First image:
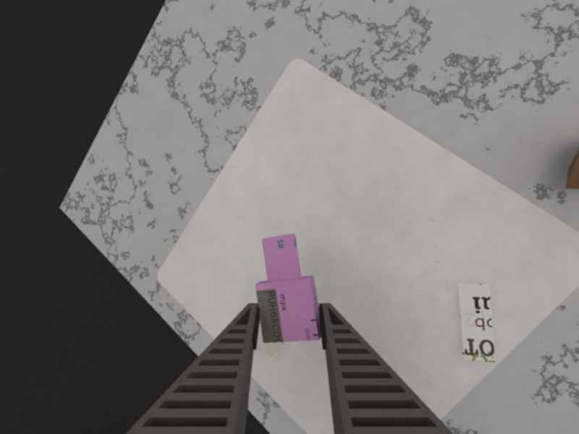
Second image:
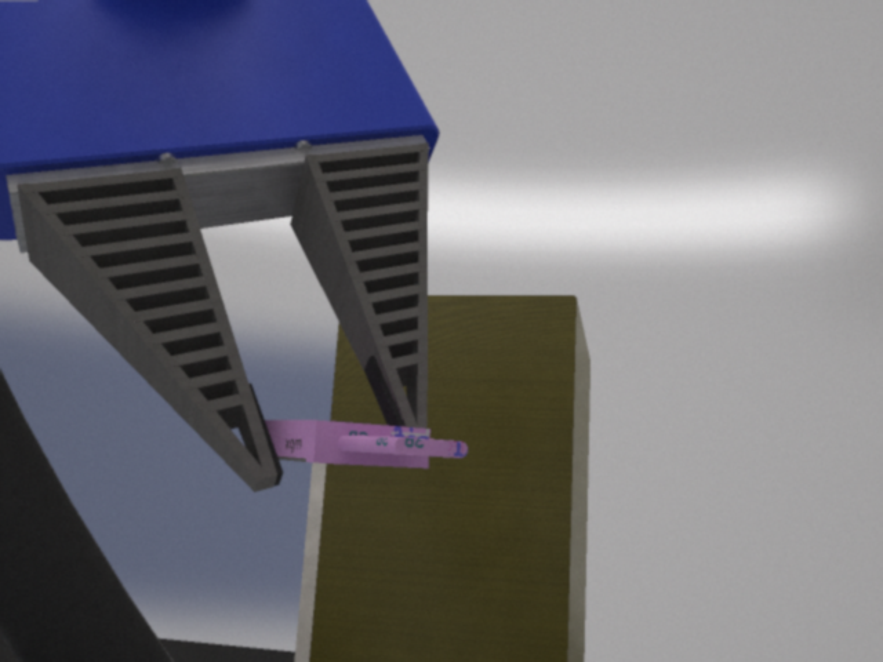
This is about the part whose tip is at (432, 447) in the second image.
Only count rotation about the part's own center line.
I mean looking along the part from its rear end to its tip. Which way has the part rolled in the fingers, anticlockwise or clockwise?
anticlockwise
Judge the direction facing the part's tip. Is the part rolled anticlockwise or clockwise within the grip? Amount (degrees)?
clockwise, 18°
